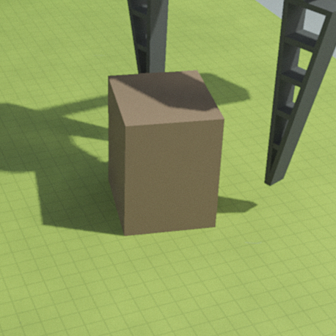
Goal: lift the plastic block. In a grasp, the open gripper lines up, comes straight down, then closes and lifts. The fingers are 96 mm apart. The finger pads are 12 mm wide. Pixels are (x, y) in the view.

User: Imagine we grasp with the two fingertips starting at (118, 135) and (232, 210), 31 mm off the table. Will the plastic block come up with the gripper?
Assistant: No
